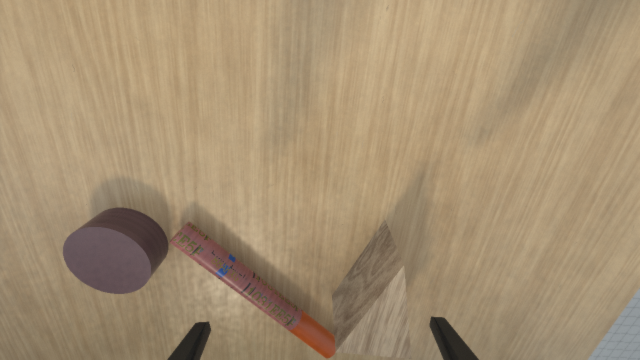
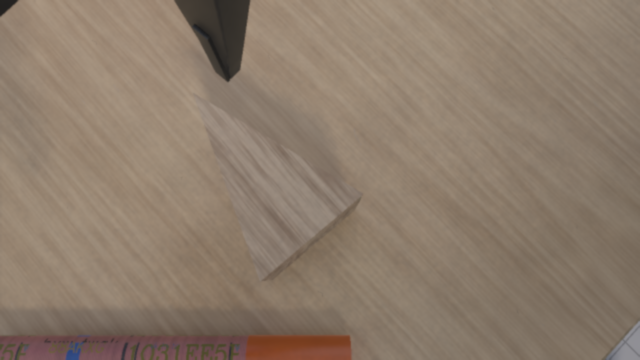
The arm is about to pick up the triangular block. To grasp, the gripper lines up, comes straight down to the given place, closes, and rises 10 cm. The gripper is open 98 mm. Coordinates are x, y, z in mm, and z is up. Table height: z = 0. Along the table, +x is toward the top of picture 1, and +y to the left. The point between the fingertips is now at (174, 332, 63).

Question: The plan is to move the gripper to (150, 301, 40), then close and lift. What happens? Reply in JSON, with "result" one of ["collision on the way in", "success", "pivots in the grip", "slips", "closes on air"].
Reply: {"result": "success"}
